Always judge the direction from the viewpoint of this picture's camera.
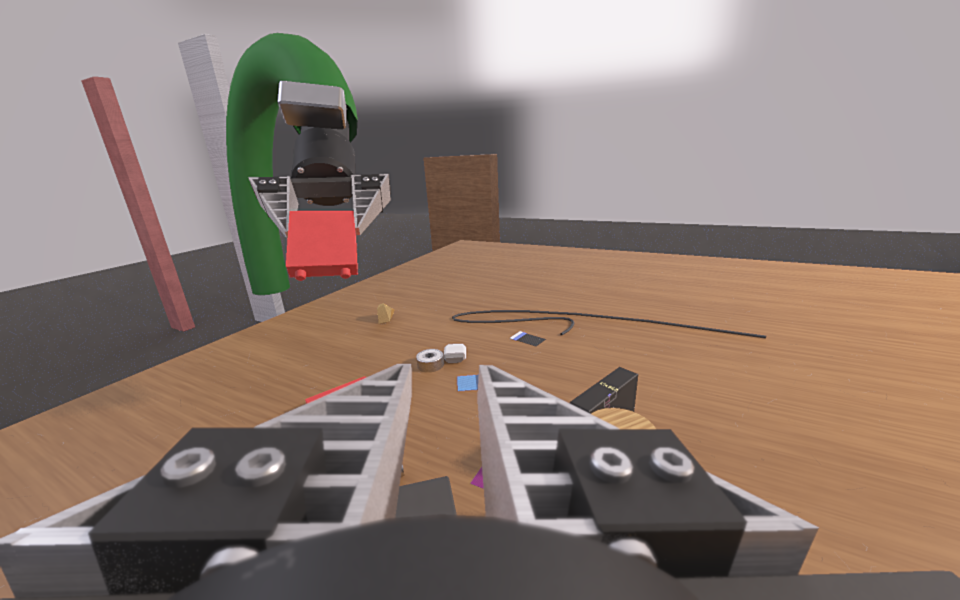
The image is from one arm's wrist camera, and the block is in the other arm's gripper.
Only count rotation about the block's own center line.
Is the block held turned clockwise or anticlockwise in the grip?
Clockwise
